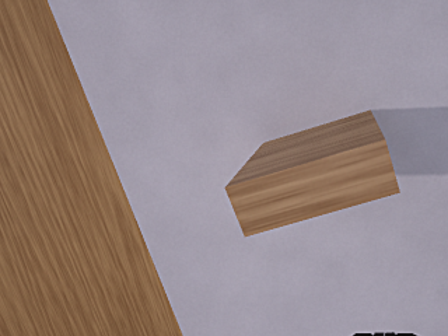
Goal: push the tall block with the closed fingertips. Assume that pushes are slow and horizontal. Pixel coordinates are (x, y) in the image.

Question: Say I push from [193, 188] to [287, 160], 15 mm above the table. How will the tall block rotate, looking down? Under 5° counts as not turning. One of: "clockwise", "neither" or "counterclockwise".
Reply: neither
